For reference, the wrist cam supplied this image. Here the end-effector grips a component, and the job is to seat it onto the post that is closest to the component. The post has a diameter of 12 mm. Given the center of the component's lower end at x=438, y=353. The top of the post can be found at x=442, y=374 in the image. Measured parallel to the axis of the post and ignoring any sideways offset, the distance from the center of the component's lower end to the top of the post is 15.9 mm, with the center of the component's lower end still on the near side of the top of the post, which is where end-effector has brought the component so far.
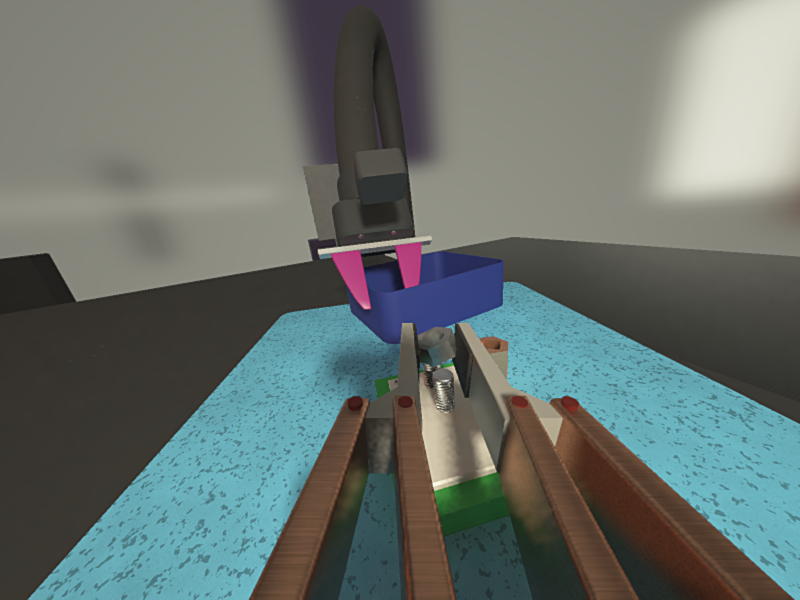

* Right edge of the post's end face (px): x=453, y=374
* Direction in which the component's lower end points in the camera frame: [0.38, 0.88, 0.29]
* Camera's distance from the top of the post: 15.2 cm
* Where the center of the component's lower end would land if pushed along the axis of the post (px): x=440, y=378
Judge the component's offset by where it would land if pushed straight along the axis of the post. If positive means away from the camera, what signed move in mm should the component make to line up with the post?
+4 mm
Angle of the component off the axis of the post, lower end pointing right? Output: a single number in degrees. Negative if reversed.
16
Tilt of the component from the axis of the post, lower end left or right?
Right
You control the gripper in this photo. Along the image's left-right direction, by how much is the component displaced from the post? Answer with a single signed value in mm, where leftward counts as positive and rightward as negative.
+1 mm
